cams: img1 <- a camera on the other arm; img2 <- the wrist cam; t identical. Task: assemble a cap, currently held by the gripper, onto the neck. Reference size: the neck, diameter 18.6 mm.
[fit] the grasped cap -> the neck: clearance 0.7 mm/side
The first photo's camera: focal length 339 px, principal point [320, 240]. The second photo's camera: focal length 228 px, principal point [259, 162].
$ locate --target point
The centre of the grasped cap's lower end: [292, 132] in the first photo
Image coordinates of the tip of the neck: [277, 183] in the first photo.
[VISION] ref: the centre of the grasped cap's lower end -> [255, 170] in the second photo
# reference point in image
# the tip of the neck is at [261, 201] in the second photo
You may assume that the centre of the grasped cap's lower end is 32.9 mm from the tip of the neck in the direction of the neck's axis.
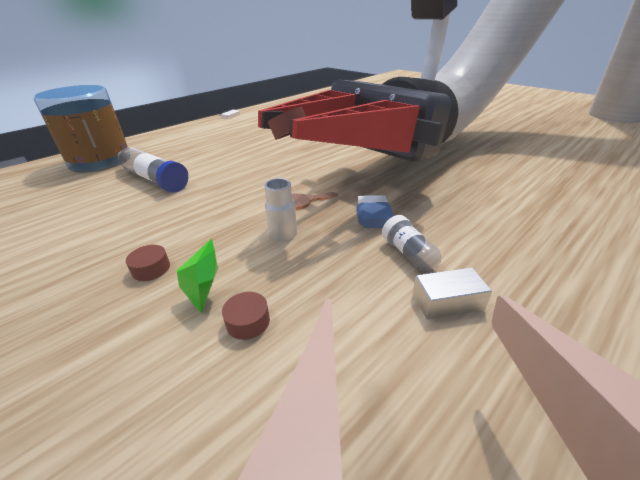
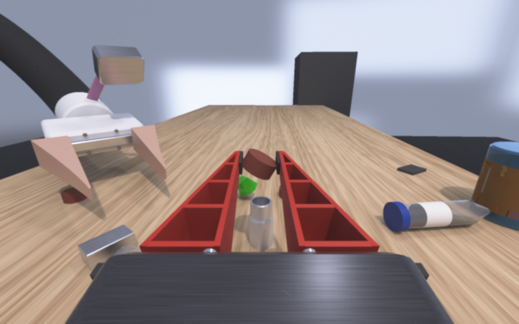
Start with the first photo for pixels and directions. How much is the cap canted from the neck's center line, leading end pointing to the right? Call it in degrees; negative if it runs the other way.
18
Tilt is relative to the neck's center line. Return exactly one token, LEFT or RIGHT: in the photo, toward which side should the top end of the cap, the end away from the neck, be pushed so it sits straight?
RIGHT
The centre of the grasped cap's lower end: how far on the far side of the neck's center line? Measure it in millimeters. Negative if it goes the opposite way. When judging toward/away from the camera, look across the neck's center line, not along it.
5
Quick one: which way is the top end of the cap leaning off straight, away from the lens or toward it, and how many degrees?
Away from the lens, 23°
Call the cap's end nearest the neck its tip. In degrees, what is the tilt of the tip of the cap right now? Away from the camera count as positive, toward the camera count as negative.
-23°
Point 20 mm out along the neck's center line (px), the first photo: [274, 156]
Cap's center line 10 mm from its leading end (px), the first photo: [286, 117]
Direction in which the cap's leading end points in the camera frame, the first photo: [0.38, 0.89, 0.24]
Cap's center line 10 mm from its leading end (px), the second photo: [262, 159]
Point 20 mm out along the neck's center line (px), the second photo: [261, 179]
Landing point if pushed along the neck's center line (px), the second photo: [255, 209]
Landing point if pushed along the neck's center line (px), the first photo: [295, 178]
